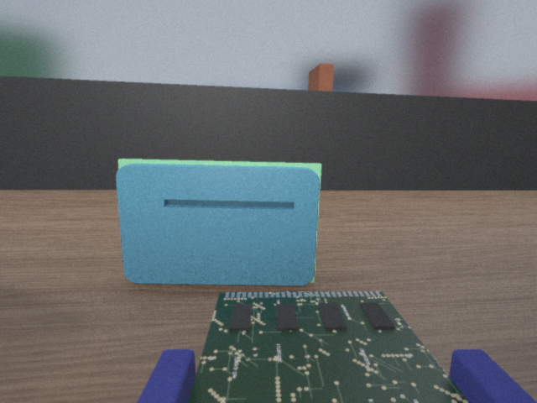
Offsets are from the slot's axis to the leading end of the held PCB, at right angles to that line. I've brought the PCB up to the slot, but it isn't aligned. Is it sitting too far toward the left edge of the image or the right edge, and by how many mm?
The right edge, 30.4 mm

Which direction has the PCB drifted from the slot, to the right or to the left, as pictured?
It has drifted to the right.

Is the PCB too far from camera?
Yes
